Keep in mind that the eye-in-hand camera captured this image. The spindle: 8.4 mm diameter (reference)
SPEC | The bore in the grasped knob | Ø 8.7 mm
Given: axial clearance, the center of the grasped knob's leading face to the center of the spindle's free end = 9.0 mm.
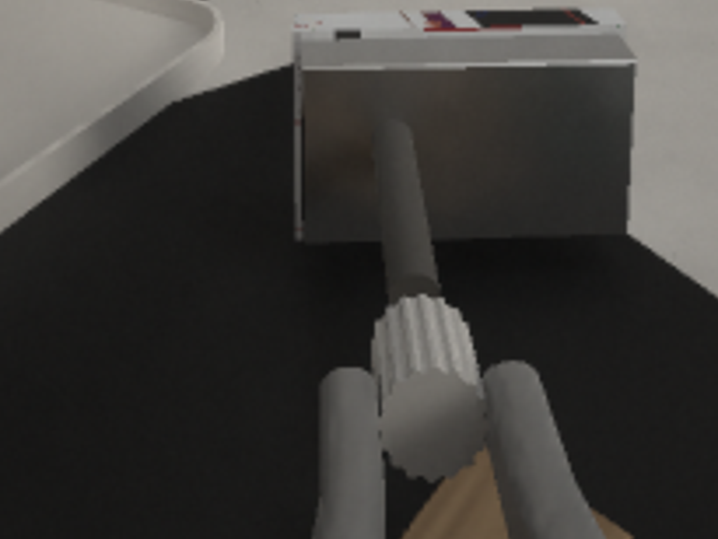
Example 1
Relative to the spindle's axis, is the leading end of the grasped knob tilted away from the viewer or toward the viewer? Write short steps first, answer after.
If it were straight, the grasped knob would be seen about 43° from end-on
It's seen about 34° from end-on
Its tail end leans 43 - 34 = 9° toward the viewer, so its leading end points away from the viewer
=> Away

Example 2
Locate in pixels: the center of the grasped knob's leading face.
(420, 343)

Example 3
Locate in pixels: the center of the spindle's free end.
(414, 297)

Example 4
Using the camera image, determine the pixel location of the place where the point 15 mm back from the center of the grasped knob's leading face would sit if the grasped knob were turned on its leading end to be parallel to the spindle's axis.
(433, 436)

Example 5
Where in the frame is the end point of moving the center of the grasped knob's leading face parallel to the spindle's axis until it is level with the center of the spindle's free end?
(414, 297)
